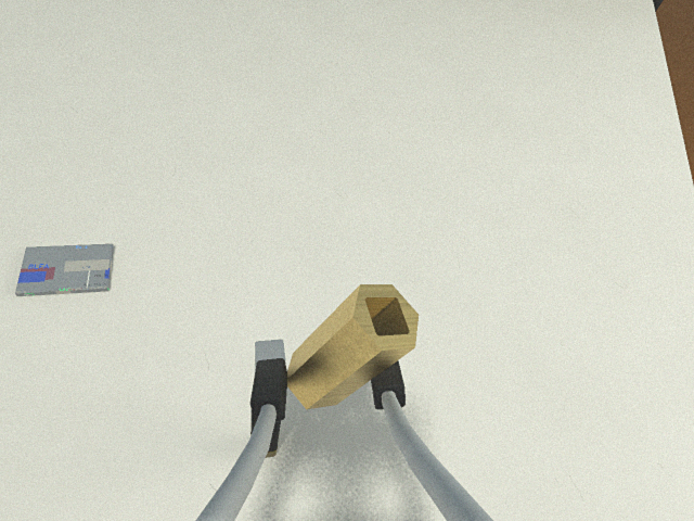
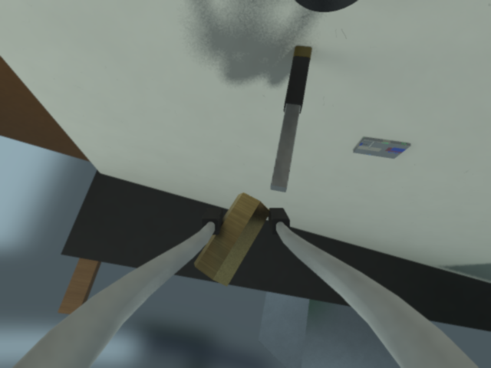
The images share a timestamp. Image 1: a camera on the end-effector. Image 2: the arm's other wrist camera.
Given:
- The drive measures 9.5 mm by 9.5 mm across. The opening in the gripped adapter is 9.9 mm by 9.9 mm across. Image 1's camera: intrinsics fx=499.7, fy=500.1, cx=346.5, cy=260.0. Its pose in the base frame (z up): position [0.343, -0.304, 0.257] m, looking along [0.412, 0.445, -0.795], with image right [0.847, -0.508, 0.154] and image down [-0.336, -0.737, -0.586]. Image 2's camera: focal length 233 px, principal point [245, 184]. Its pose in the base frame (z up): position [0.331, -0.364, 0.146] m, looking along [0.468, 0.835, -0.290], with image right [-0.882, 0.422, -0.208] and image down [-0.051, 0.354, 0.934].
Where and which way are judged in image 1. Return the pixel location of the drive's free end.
[270, 353]

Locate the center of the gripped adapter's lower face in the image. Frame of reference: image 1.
[313, 379]

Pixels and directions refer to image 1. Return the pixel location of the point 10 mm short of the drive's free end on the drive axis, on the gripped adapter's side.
[271, 339]

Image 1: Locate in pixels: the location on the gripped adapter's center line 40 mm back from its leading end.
[386, 316]

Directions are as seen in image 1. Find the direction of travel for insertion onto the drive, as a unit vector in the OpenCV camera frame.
[-0.15, 0.59, 0.80]

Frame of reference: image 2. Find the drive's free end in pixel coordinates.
[278, 188]

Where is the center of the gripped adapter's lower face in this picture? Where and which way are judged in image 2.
[254, 202]

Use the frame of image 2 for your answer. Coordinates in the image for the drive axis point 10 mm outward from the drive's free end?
[275, 205]

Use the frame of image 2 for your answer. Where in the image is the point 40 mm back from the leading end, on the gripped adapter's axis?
[210, 273]

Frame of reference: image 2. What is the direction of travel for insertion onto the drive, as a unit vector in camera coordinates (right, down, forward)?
[0.21, -0.93, 0.29]

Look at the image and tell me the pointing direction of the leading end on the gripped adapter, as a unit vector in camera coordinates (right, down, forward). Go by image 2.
[0.52, -0.81, 0.27]

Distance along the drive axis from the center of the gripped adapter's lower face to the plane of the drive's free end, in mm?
15 mm

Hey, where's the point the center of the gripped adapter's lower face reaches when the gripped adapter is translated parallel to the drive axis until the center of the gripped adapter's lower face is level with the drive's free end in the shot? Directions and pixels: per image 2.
[259, 176]

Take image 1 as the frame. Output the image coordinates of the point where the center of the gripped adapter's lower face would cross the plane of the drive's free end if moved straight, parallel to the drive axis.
[309, 397]

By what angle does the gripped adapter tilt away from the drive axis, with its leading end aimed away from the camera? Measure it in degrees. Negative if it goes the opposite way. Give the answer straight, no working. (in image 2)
2

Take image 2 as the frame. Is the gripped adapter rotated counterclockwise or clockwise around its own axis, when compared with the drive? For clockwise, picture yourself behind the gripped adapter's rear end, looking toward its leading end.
counterclockwise

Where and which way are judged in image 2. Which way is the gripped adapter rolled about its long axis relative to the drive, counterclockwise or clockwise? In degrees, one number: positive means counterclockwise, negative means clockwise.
8

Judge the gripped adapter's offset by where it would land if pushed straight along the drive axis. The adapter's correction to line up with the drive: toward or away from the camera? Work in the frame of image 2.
Away
